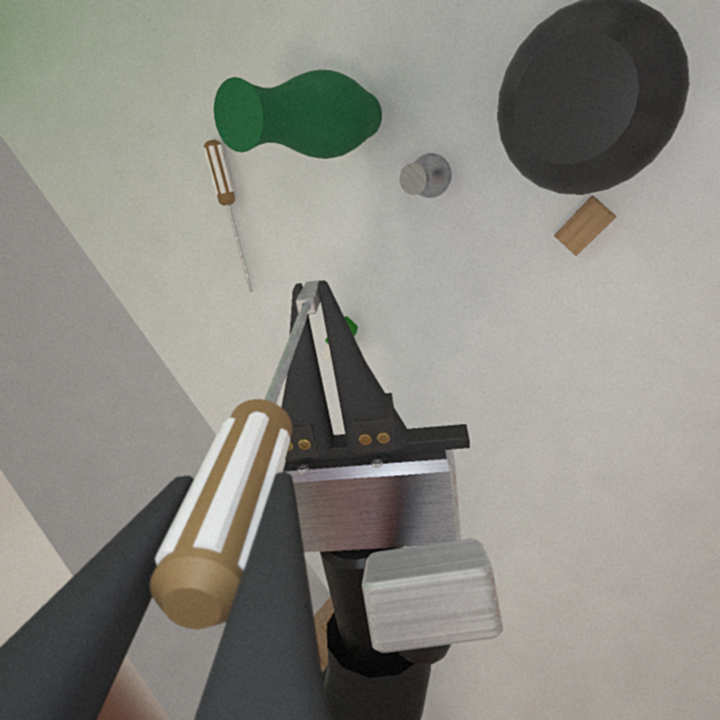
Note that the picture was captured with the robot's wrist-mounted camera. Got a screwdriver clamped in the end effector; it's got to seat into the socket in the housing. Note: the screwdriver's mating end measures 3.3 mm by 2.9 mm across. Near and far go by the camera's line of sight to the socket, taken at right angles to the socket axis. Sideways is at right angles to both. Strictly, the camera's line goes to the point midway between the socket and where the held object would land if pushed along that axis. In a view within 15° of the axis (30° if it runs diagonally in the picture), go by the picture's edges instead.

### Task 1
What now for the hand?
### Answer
It's lined up and straight, so slide it straight in.

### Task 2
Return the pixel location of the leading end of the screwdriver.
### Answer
[305, 308]

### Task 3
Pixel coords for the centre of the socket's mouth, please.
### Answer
[305, 307]

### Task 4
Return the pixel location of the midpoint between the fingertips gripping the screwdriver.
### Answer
[236, 484]

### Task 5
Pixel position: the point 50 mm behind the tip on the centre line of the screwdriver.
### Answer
[283, 365]

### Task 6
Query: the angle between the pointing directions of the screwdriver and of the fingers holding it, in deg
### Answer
2°

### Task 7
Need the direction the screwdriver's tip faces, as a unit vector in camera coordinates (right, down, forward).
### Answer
[0.04, -0.43, 0.90]

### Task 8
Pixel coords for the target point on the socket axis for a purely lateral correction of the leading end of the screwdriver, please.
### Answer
[305, 308]

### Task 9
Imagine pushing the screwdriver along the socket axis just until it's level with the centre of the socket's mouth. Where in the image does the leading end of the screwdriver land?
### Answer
[305, 307]
